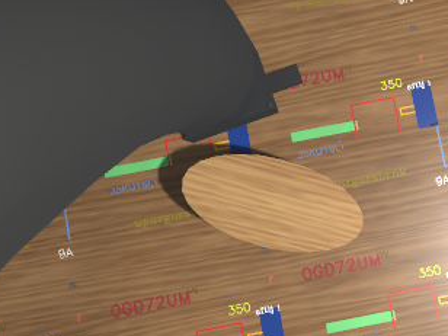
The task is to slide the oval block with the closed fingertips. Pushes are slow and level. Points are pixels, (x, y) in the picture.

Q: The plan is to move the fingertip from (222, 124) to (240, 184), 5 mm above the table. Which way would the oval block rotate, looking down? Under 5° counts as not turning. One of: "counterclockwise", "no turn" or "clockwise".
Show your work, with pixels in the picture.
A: In the picture, it goes mostly down.
The center of mass is at (275, 201).
The push's line passes left of the center of mass.
Pushing down, left of the center of mass, turns it counterclockwise.
Answer: counterclockwise
